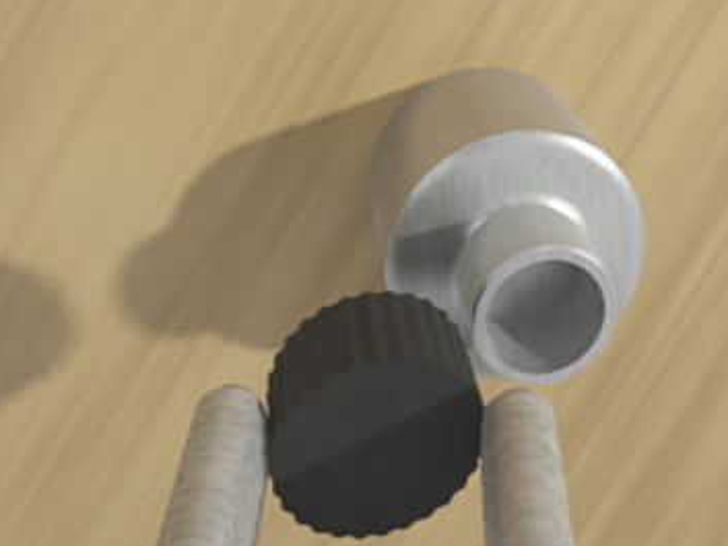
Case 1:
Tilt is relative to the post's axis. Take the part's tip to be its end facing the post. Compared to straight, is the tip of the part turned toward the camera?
Yes

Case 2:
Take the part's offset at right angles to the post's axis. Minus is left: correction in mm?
28.6 mm

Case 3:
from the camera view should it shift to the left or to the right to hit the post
to the right

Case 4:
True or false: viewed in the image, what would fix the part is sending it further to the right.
True
